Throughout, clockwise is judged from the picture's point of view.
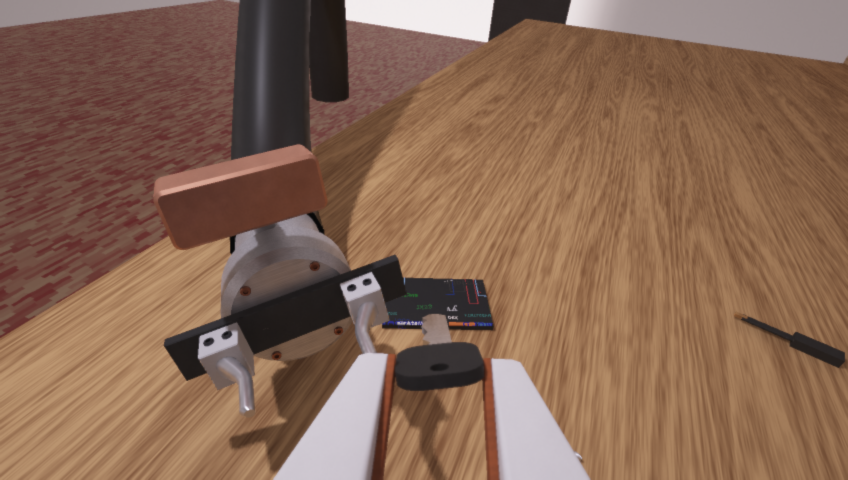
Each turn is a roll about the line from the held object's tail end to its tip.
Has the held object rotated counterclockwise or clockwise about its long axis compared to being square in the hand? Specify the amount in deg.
Counterclockwise, 7°
